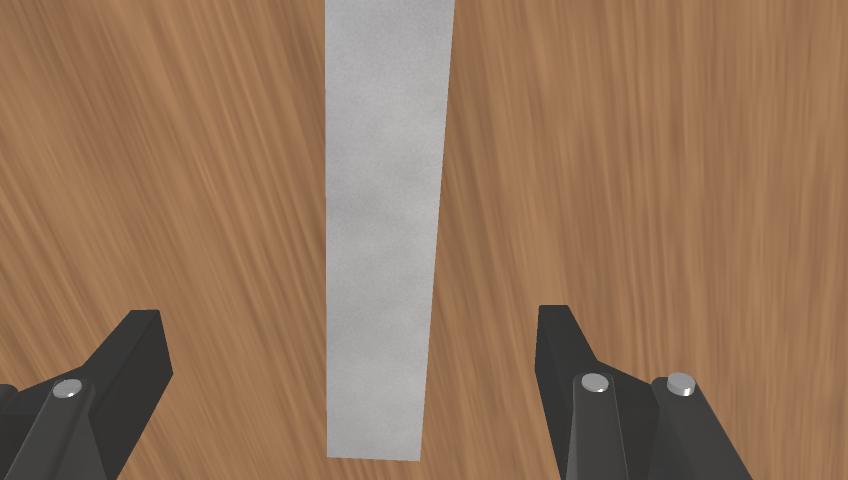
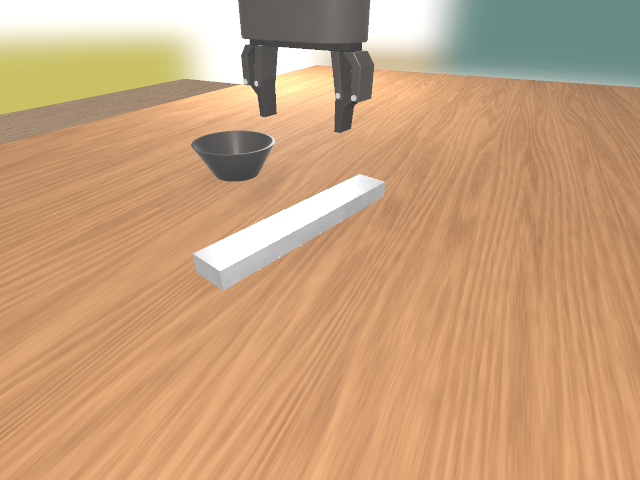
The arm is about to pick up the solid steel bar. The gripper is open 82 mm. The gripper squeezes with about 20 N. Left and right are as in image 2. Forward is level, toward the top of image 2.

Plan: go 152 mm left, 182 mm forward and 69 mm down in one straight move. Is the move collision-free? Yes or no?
Yes
